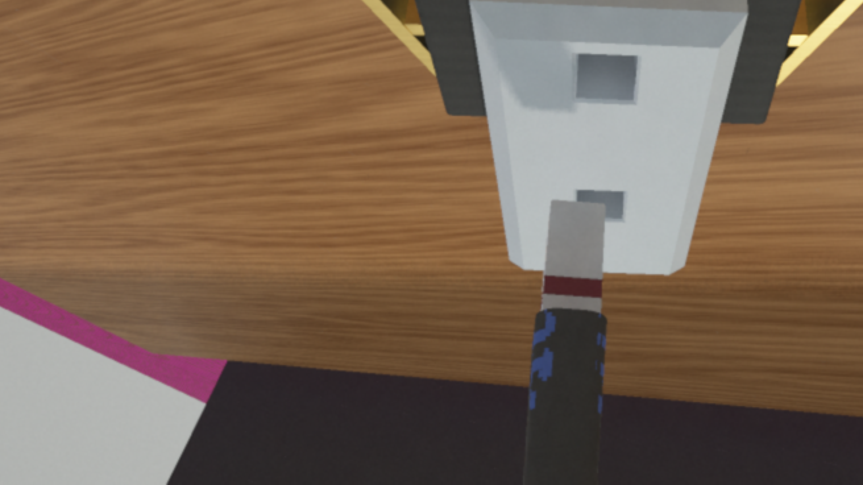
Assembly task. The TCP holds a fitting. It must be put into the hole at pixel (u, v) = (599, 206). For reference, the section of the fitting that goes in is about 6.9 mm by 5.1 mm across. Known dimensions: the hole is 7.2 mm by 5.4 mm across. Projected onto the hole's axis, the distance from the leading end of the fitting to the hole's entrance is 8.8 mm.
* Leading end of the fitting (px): [575, 218]
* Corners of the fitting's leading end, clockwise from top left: [550, 198], [605, 202], [598, 237], [546, 233]
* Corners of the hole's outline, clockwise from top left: [575, 190], [625, 192], [622, 221], [575, 219]
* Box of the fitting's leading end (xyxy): [546, 198, 605, 237]
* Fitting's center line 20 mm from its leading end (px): [561, 431]
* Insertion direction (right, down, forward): [0.02, -0.85, 0.52]
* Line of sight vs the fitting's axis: 61 degrees
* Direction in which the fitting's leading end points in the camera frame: [0.02, -0.83, 0.56]
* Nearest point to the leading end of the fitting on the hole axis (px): [597, 278]
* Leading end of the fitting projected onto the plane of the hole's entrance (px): [579, 139]

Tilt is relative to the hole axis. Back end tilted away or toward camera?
toward

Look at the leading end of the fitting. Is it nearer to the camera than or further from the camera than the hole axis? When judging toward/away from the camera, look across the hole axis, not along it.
Nearer

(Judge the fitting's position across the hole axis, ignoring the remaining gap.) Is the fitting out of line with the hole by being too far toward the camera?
Yes

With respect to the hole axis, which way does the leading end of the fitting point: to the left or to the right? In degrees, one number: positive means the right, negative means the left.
1

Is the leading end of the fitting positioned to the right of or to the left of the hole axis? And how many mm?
Left, 2.5 mm

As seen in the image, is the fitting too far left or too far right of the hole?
Too far left

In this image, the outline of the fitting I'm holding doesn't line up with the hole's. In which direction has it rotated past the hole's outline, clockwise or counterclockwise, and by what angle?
Clockwise, 4°.

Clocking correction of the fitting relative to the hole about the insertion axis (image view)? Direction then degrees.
CCW 4 deg
